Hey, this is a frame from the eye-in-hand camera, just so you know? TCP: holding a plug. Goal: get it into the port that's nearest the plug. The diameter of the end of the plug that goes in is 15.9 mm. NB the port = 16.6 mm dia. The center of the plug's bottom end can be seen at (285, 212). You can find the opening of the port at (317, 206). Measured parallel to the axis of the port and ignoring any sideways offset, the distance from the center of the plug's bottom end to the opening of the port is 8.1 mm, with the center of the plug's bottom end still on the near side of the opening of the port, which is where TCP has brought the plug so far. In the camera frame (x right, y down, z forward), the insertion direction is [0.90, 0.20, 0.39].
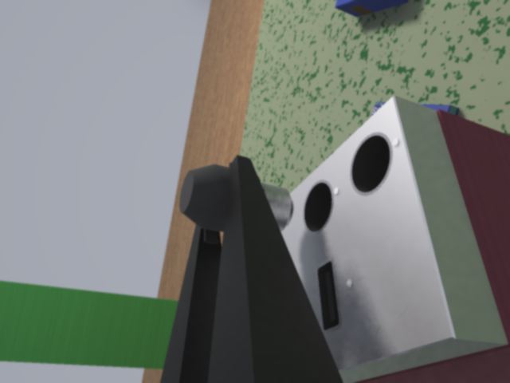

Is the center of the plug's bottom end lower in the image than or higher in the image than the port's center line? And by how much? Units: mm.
lower, 4.0 mm

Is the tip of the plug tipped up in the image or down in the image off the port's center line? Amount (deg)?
0°

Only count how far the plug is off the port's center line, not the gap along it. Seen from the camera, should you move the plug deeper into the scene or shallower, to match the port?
Shallower

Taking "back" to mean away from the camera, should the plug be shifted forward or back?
forward

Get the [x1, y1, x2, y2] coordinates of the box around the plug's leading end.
[277, 196, 293, 228]

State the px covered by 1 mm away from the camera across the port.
1.6

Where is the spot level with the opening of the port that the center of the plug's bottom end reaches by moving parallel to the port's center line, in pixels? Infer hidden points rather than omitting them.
(305, 216)
